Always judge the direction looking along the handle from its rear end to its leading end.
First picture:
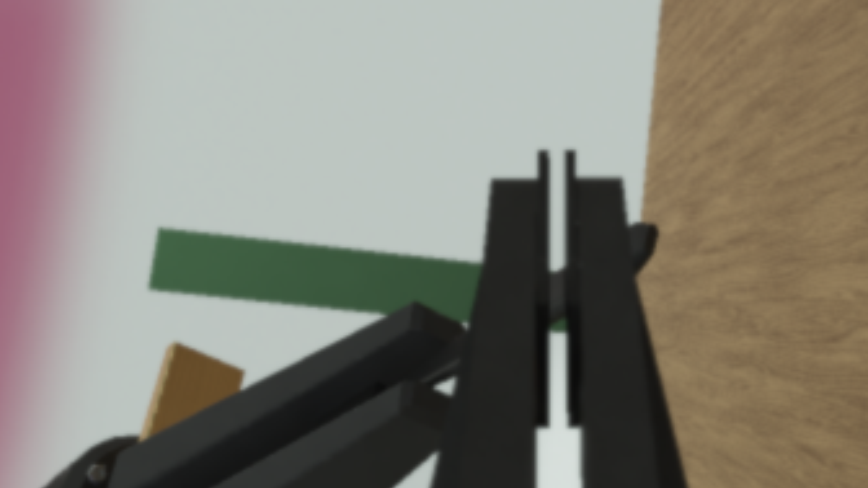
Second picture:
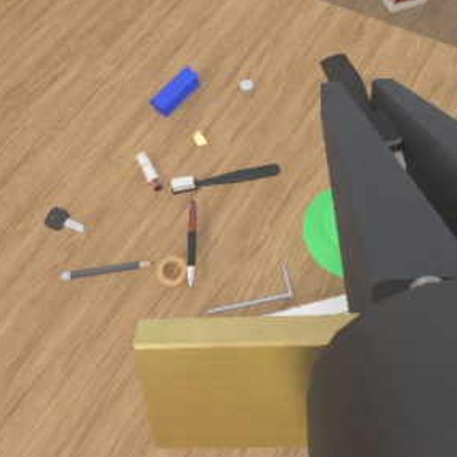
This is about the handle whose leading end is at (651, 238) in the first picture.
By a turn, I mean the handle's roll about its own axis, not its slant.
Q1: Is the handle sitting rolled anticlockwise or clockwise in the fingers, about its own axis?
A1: anticlockwise
